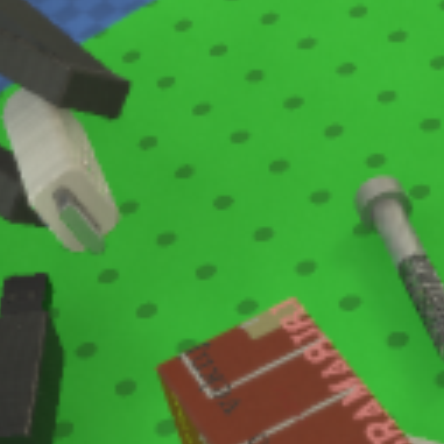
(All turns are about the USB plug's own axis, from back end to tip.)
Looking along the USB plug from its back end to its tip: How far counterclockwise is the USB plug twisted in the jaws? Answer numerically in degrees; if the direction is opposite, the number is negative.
29.0
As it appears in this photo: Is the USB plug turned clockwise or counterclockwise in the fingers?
Clockwise
